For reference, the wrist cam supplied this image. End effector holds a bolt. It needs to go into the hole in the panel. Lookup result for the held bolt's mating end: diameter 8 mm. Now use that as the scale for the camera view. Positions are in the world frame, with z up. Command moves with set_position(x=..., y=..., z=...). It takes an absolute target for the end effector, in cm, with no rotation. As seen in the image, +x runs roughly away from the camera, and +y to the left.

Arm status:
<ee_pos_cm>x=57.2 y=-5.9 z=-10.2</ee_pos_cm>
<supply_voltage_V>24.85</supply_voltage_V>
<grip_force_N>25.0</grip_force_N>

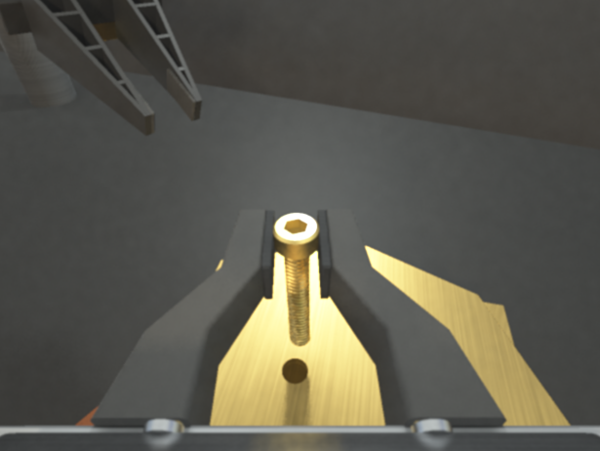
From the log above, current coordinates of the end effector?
x=57.2 y=-5.9 z=-10.2

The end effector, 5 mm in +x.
set_position(x=57.7, y=-5.9, z=-10.2)

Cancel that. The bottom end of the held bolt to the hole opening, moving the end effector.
set_position(x=56.4, y=-5.7, z=-11.1)

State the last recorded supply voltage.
24.85 V
